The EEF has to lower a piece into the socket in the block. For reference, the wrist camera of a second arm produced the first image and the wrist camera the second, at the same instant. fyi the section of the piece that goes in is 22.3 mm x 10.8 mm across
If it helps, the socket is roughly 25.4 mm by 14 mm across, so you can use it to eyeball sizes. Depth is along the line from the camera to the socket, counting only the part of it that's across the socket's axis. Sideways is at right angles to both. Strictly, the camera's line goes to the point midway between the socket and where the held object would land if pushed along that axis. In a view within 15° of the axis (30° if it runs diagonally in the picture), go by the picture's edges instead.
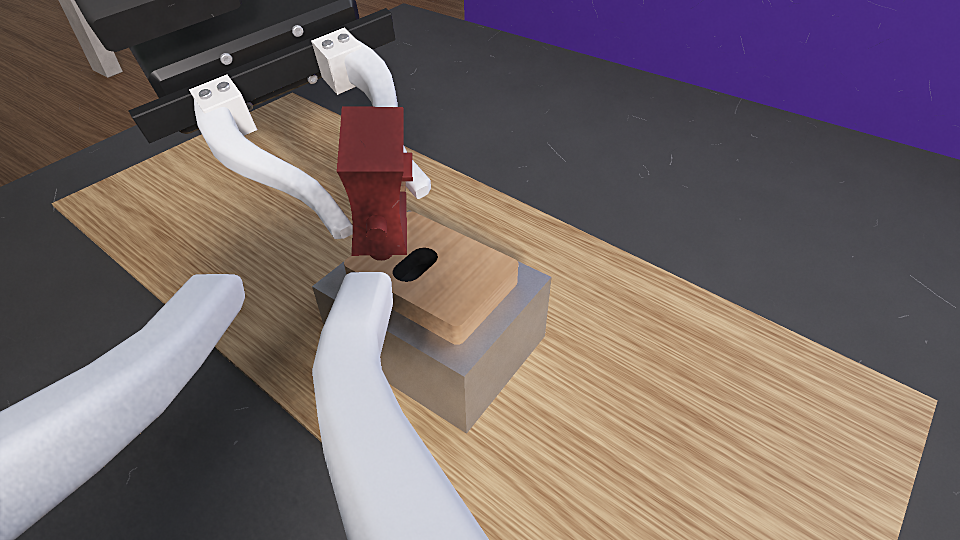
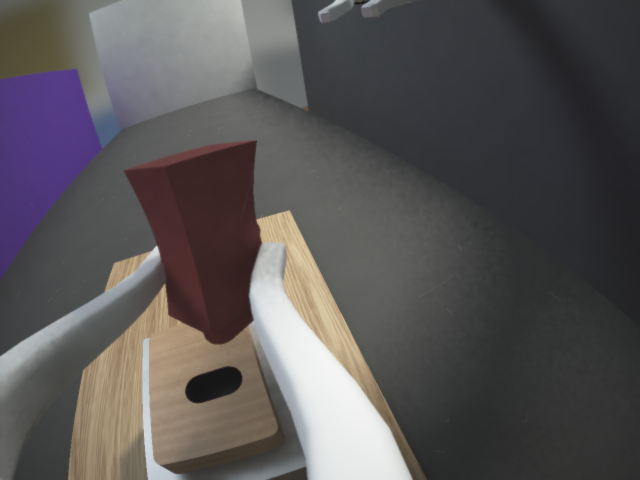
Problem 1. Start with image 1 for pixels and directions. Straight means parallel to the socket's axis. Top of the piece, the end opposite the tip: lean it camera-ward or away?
Away
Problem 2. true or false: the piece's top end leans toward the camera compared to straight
true
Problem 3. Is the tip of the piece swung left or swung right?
It's swung left.
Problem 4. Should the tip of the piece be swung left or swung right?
It should be swung right.
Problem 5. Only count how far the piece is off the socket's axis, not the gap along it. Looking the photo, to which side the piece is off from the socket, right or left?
Left
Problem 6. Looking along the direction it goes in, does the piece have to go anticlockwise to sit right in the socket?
No
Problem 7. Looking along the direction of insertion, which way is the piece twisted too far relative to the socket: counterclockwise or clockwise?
counterclockwise
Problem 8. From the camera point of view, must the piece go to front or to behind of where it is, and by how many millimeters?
To behind, 13.1 mm
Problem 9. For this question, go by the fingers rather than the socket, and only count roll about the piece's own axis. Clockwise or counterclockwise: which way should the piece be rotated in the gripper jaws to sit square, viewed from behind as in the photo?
Counterclockwise
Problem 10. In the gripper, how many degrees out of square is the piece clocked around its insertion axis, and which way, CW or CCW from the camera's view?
31° CW
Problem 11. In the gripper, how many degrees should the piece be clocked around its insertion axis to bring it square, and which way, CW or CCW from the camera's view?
31° CCW
